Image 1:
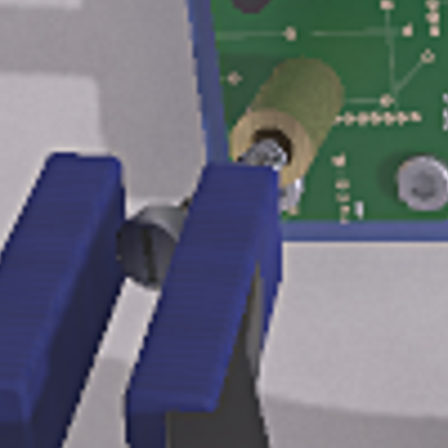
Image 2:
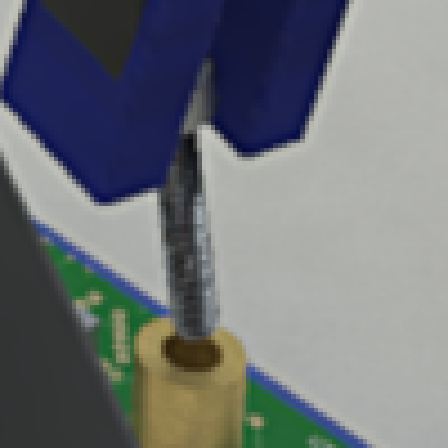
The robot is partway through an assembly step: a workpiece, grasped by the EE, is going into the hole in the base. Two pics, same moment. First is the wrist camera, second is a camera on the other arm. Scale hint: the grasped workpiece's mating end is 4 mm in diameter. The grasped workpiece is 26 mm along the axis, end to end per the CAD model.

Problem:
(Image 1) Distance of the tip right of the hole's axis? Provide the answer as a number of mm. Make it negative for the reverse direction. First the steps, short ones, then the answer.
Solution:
Tip at (268, 156), hole at (270, 148)
Gap along the axis ≈ 2.5 mm
Pushed straight in, it lands at (274, 147)
Its miss has a component of 3.8 px right
Scale that way ≈ 9.17 px/mm
Offset = 3.8 / 9.17 = 0.4 mm
Answer: 0.4
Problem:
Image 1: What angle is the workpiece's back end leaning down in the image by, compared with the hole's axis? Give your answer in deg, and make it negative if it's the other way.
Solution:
-1
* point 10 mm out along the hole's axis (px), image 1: (247, 186)
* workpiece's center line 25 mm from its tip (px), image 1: (155, 250)
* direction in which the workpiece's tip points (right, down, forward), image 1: [0.35, -0.28, 0.89]
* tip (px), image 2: (195, 322)
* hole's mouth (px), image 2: (191, 351)
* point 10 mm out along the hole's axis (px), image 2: (199, 248)
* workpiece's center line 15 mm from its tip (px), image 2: (178, 178)
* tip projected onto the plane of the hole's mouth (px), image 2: (193, 348)
